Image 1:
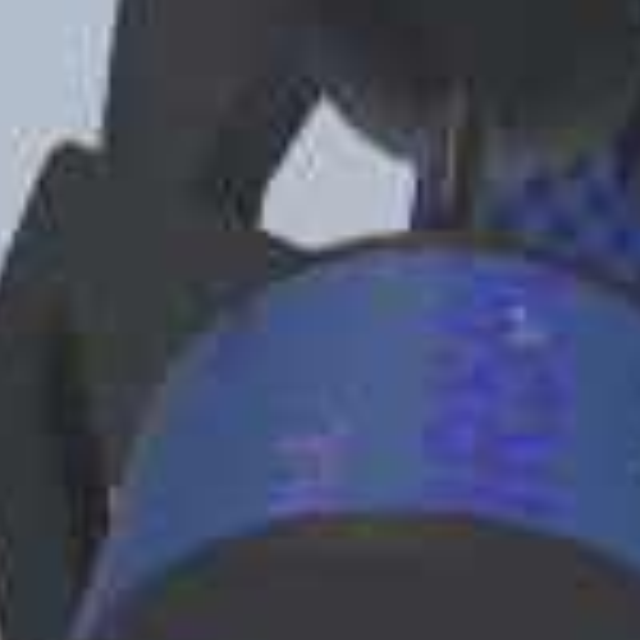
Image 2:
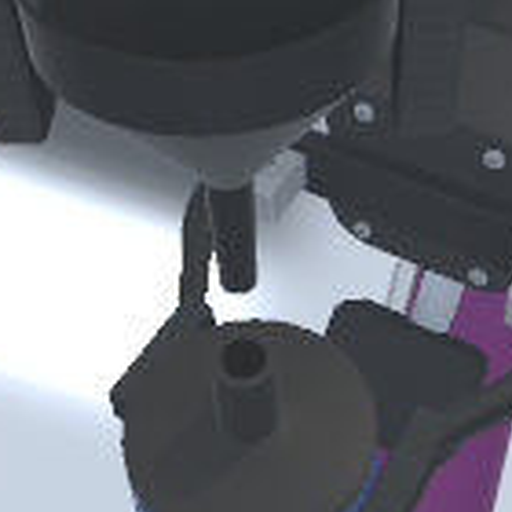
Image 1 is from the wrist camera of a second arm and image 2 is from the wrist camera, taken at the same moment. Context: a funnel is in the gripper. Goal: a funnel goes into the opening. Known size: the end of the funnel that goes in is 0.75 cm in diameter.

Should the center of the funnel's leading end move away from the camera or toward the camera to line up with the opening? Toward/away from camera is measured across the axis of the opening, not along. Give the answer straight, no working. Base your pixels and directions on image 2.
Away
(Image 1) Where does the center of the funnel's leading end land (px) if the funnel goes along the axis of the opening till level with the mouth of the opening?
(427, 397)
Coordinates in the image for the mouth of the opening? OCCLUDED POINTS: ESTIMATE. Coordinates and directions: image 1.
(468, 355)
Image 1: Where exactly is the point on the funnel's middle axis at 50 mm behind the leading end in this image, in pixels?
(477, 19)
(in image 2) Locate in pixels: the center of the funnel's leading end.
(238, 280)
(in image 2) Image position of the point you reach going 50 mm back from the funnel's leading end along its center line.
(214, 26)
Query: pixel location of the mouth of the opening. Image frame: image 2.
(243, 358)
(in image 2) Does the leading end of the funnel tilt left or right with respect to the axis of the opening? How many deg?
0°
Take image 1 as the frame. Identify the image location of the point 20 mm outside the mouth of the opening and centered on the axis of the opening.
(481, 238)
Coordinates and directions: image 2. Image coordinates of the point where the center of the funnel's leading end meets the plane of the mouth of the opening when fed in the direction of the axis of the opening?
(248, 385)
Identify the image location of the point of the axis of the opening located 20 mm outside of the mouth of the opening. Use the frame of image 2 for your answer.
(236, 287)
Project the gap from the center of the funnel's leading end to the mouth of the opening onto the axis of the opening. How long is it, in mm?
29.0 mm
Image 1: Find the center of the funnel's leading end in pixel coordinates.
(449, 231)
